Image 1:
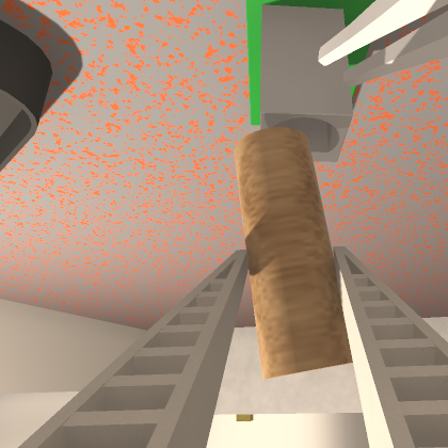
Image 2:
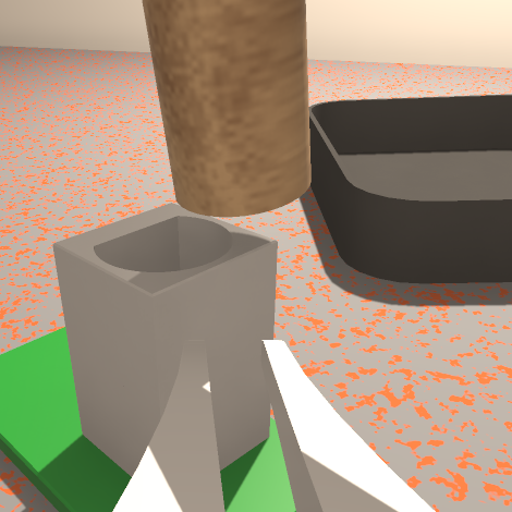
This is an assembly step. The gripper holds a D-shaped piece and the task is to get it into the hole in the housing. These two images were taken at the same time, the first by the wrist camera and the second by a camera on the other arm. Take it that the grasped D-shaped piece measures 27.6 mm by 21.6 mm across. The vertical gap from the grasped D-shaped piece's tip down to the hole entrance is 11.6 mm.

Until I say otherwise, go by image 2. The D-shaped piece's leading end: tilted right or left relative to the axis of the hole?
right
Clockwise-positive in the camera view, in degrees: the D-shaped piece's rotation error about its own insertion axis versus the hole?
-6.1°
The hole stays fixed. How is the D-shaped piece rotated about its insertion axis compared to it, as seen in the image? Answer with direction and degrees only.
counterclockwise 6.1 degrees
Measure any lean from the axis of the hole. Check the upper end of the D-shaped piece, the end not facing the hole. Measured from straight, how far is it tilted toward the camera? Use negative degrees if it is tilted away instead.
5.7°
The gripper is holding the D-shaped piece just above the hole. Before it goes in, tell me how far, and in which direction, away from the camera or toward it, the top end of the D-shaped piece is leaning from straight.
5.7 degrees, toward the camera
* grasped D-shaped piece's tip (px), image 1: (271,149)
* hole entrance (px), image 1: (302,139)
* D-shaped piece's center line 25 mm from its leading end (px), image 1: (282,212)
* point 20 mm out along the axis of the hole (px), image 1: (304,184)
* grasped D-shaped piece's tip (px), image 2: (241,184)
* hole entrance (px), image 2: (163,241)
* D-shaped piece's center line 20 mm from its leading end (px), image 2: (231,83)
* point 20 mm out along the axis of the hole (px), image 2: (157,146)
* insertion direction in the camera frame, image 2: [0.04, 0.86, 0.51]
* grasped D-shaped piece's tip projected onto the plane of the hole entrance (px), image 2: (241,237)
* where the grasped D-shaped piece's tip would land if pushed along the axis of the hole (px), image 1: (272,123)
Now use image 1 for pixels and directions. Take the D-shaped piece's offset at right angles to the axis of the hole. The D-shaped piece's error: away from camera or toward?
Toward the camera.
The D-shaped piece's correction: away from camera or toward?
Away from the camera.
